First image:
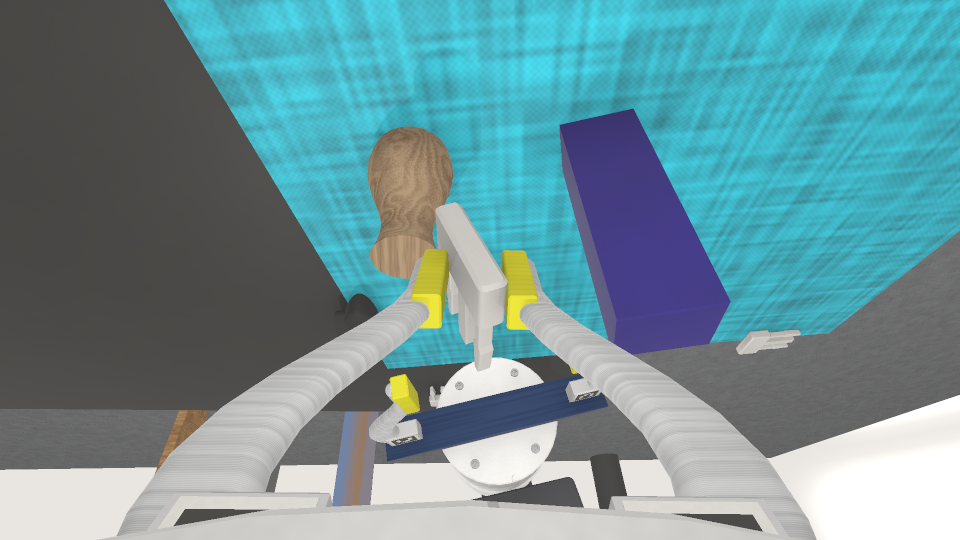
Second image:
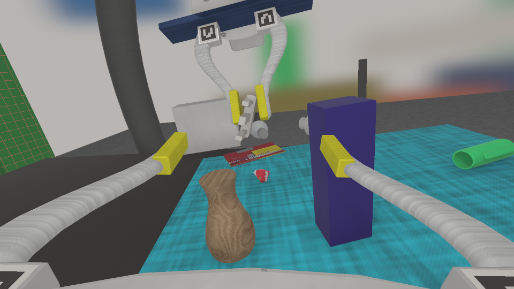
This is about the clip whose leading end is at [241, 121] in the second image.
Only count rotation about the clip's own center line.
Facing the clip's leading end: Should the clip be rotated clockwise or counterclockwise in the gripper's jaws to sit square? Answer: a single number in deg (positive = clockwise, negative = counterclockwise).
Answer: -23.0
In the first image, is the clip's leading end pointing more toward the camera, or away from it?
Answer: Away
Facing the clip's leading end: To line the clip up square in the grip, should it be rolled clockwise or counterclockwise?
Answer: Counterclockwise
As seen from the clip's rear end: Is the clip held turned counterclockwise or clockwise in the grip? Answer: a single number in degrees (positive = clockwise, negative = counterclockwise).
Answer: -23.0
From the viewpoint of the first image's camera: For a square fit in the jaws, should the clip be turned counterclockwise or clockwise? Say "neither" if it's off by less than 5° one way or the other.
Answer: Clockwise
